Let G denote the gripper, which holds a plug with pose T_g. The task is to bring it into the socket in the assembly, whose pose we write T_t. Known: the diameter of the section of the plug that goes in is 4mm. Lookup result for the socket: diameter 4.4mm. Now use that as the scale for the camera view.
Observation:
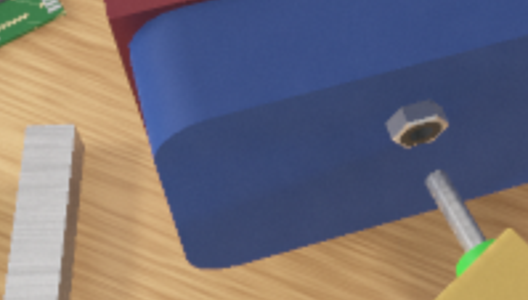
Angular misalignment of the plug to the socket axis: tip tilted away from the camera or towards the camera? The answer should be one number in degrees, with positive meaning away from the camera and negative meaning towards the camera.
11.6
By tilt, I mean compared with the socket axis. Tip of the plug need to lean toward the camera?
Yes
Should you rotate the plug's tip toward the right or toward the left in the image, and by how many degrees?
Toward the right, 8.2°
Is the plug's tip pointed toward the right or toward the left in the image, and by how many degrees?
Toward the left, 8.2°
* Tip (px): (434, 176)
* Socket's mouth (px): (421, 133)
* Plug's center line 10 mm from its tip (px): (461, 221)
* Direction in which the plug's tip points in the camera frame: [-0.37, -0.63, 0.68]
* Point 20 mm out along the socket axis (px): (460, 237)
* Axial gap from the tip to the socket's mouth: 9.3 mm
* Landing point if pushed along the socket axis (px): (416, 129)
